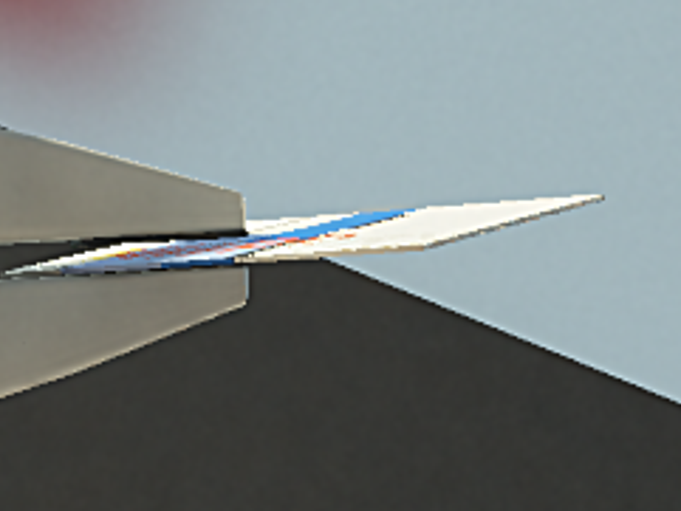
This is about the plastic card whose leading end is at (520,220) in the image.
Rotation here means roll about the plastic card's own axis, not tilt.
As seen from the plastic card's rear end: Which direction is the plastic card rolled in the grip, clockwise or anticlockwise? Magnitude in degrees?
Clockwise, 7 deg
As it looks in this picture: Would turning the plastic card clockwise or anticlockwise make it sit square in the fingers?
Clockwise
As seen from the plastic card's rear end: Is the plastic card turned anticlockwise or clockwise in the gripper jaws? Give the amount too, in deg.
Clockwise, 7 deg
